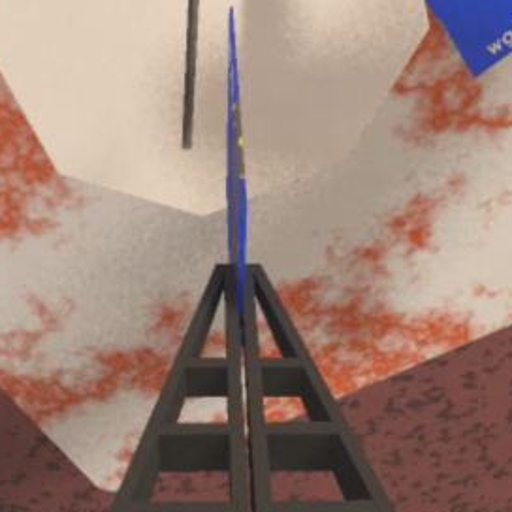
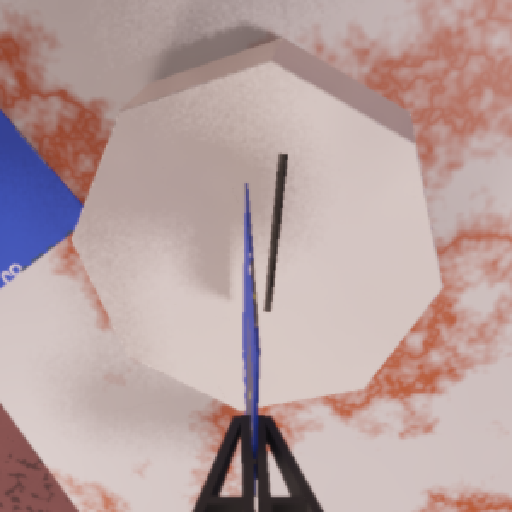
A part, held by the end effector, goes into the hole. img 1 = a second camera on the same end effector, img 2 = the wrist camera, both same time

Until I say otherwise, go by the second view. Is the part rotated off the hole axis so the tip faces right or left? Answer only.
Left
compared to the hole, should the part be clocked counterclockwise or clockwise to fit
clockwise
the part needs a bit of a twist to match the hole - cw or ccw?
cw
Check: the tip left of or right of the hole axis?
Left
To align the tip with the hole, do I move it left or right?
Right
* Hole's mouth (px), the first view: (190, 64)
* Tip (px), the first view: (229, 105)
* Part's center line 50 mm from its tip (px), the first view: (234, 215)
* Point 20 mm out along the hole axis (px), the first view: (201, 97)
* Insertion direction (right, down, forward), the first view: [-0.18, -0.60, 0.78]
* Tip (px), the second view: (244, 269)
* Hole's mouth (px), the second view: (274, 238)
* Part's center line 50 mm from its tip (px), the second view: (249, 362)
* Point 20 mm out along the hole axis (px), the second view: (267, 264)
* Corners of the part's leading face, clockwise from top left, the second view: (244, 187), (248, 187), (245, 340), (242, 340)
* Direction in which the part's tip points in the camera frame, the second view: [-0.02, -0.60, 0.80]
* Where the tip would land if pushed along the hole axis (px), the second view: (255, 235)
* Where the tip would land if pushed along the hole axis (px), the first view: (212, 64)
